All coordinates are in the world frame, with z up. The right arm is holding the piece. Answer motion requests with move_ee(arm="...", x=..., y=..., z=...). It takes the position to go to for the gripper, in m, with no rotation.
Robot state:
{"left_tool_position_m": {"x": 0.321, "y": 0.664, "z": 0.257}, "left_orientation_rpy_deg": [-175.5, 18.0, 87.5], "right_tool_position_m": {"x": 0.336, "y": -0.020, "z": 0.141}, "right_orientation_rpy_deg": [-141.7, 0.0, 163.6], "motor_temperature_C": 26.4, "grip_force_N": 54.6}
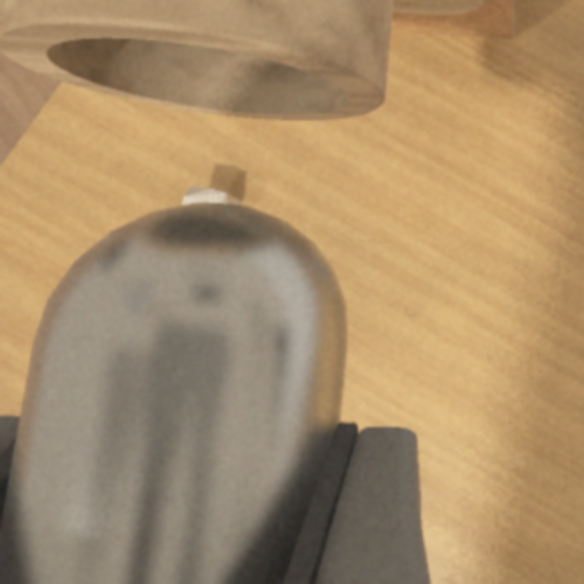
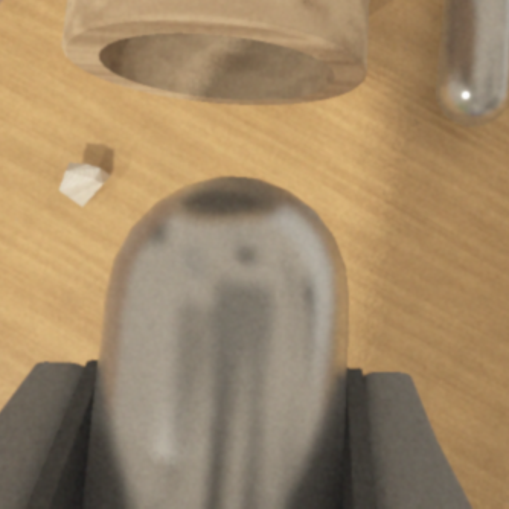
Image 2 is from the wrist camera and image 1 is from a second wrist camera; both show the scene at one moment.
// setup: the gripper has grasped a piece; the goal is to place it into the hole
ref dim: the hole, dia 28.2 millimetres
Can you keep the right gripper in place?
move_ee(arm="right", x=0.336, y=-0.020, z=0.141)
